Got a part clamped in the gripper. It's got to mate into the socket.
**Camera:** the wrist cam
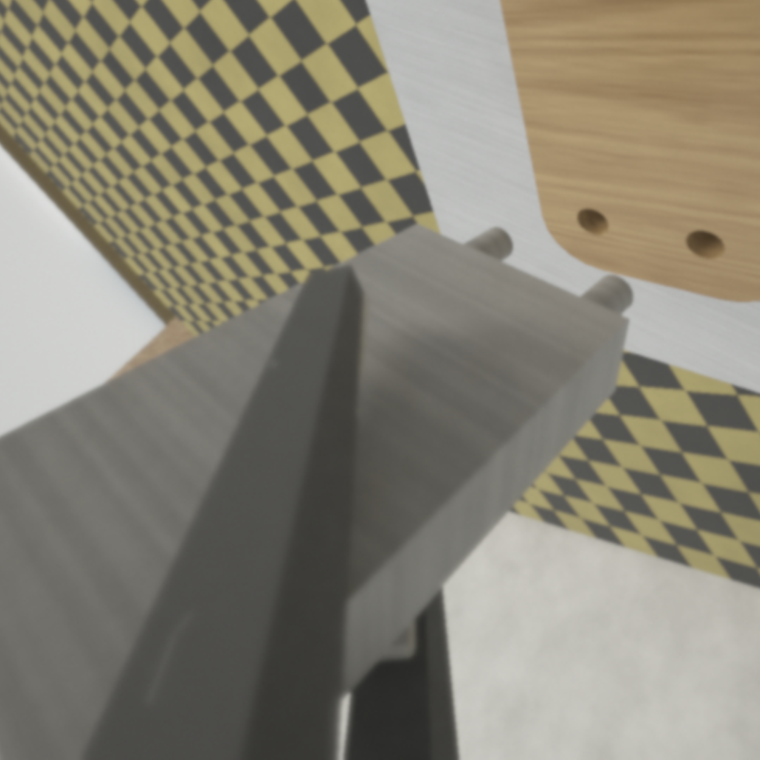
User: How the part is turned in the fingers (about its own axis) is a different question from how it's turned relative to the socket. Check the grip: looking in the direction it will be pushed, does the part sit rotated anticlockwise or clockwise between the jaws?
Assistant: It sits rotated clockwise between the jaws.
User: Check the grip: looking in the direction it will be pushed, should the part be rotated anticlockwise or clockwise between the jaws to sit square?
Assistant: It should be rotated anticlockwise between the jaws.
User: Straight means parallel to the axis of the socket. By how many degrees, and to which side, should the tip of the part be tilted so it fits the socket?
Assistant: 12° to the left
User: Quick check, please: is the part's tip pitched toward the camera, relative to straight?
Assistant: No
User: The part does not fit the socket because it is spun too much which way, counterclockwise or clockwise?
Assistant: clockwise
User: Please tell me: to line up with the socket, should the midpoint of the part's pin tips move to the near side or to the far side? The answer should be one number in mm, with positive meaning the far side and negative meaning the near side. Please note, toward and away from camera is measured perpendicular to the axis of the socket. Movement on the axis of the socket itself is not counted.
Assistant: 9
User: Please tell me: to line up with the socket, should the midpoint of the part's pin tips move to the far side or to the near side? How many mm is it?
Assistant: far side, 9 mm
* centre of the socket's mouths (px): [646, 232]
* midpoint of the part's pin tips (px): [555, 264]
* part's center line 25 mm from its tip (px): [454, 338]
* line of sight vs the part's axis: 40 degrees
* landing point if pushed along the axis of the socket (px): [614, 175]
